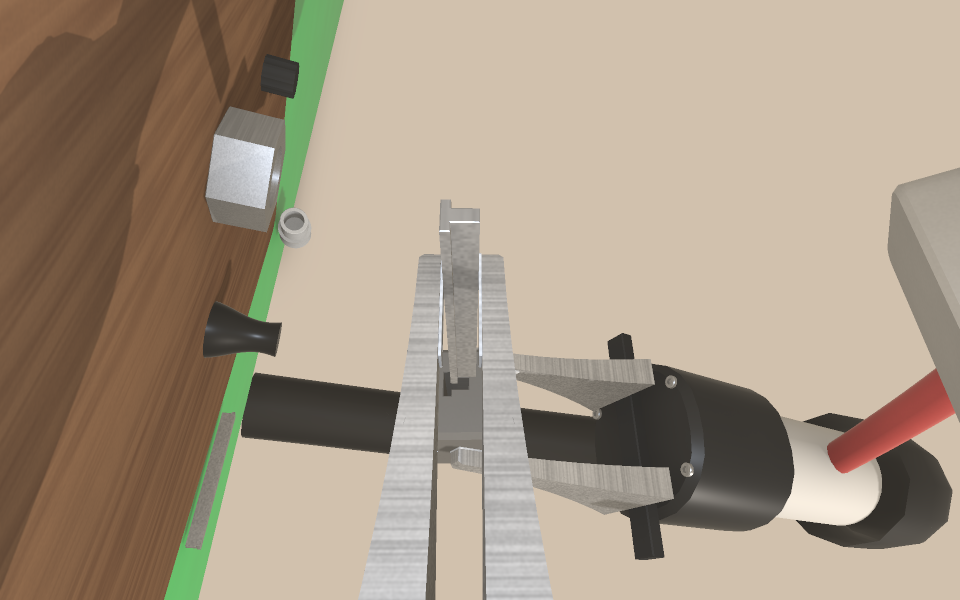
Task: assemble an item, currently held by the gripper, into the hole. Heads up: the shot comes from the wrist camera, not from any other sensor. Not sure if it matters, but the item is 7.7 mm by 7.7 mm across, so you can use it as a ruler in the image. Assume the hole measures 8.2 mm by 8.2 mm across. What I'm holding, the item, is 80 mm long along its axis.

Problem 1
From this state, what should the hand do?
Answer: Shift the item 3 mm left. Then slide it straight in.
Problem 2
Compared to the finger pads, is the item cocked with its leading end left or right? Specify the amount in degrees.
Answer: 0°
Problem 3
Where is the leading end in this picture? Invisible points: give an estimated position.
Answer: (463, 371)
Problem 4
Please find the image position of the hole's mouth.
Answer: (456, 383)
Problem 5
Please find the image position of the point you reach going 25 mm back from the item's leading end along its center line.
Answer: (462, 337)
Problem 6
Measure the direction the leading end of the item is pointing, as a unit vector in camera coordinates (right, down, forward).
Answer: [-0.02, 0.49, 0.87]
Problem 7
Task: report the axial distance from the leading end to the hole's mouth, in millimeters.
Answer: 10
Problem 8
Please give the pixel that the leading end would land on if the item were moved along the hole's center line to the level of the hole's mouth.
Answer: (464, 383)
